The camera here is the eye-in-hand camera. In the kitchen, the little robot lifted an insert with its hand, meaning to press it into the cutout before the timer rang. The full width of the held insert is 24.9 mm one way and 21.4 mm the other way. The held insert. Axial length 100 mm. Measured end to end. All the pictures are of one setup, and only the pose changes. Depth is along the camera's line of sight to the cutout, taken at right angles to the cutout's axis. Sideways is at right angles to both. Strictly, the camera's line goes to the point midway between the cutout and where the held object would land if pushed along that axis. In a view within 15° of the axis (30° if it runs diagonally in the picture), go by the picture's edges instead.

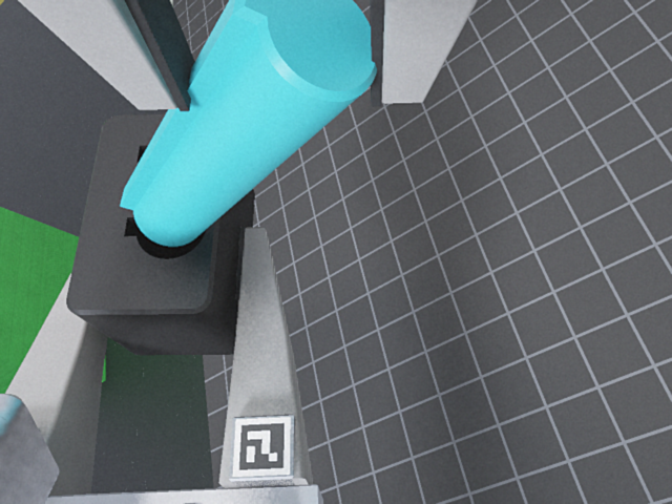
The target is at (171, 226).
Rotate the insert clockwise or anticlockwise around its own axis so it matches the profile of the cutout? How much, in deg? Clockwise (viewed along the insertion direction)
5° anticlockwise
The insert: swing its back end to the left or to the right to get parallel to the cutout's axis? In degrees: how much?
20° left
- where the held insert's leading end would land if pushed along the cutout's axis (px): (178, 225)

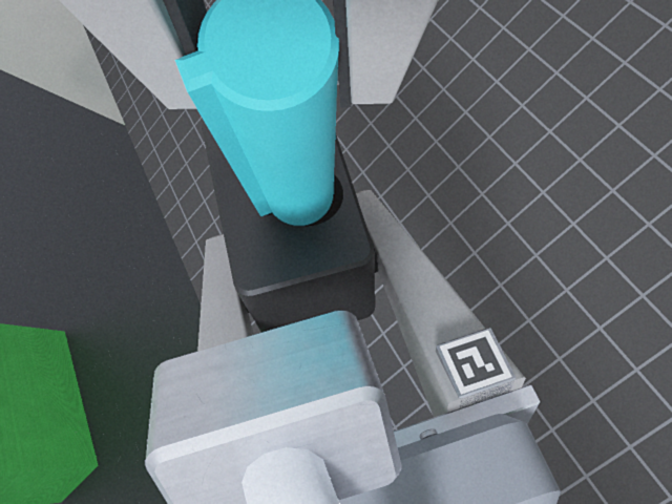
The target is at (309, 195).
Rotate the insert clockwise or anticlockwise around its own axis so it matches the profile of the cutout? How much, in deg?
7° clockwise
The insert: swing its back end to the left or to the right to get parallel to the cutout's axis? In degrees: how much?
1° left
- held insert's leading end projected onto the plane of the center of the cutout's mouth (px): (300, 198)

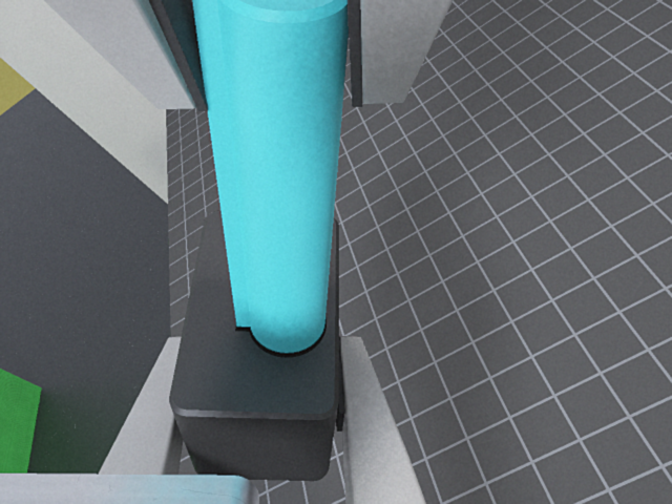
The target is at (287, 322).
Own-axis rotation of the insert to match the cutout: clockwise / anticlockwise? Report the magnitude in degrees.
0°
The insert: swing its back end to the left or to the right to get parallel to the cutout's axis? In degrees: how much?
0°
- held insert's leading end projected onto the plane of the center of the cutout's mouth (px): (287, 322)

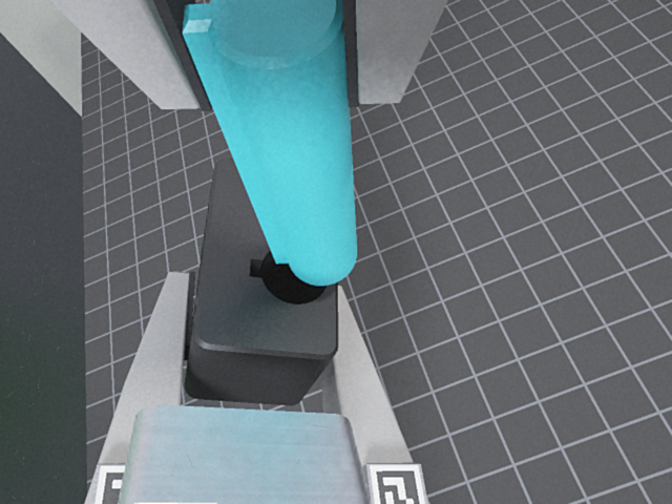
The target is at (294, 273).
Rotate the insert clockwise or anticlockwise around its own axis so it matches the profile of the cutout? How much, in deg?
2° clockwise
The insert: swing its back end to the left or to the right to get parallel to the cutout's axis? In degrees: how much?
14° right
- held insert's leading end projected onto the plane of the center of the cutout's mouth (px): (312, 275)

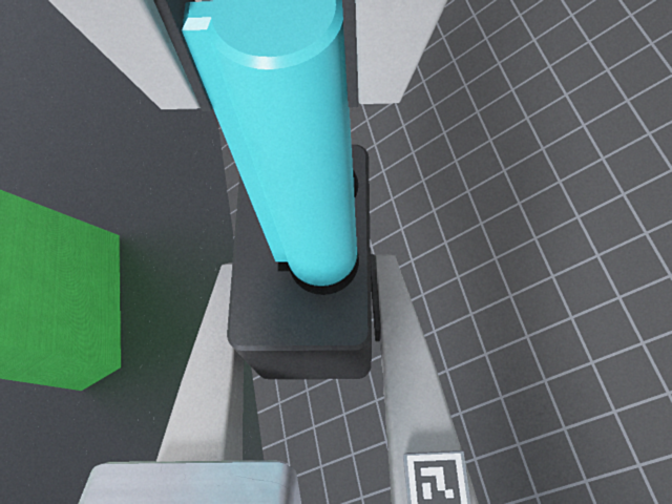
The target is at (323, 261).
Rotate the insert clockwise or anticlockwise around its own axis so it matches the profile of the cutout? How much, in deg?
0°
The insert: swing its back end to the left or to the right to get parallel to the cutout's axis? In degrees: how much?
0°
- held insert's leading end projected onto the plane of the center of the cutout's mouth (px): (323, 261)

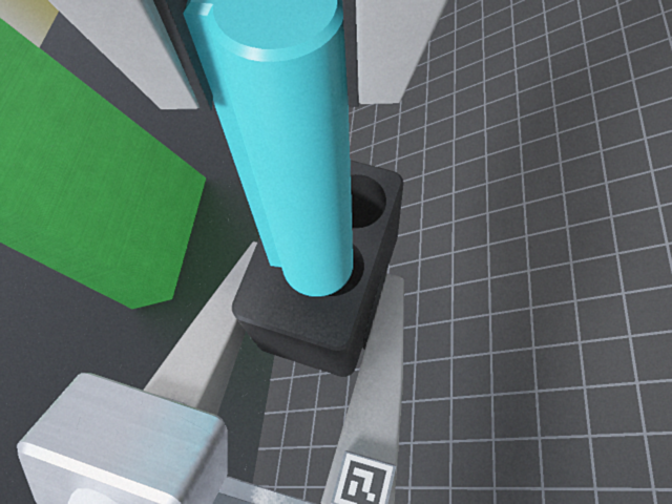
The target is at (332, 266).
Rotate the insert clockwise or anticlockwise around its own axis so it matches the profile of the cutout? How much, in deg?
9° clockwise
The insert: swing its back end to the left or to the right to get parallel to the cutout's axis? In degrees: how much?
1° left
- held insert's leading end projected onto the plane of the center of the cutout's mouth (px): (324, 293)

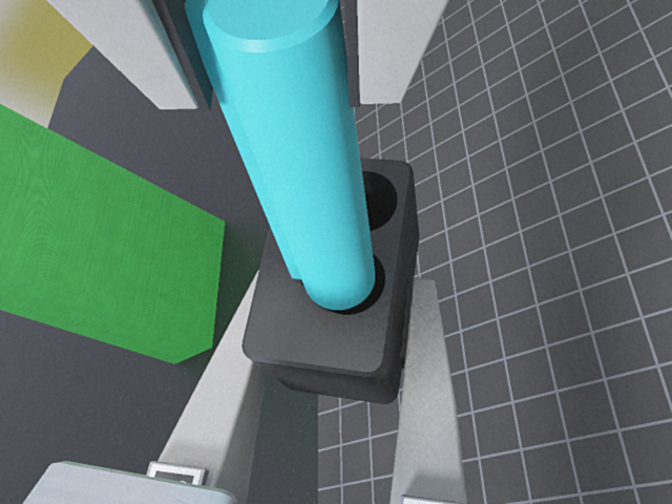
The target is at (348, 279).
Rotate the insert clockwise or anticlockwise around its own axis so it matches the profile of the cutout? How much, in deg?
2° anticlockwise
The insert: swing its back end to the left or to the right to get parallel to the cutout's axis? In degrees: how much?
5° left
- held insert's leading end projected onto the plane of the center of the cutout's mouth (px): (341, 282)

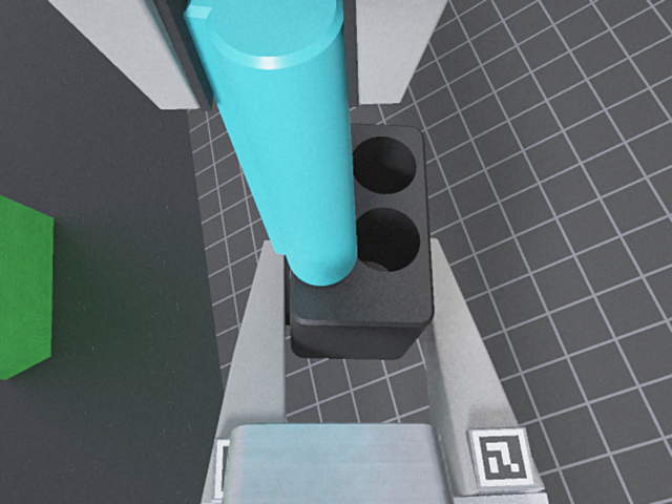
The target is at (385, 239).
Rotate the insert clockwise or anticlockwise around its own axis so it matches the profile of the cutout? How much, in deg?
11° anticlockwise
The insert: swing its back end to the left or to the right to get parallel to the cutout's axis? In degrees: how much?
7° right
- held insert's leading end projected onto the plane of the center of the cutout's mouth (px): (322, 257)
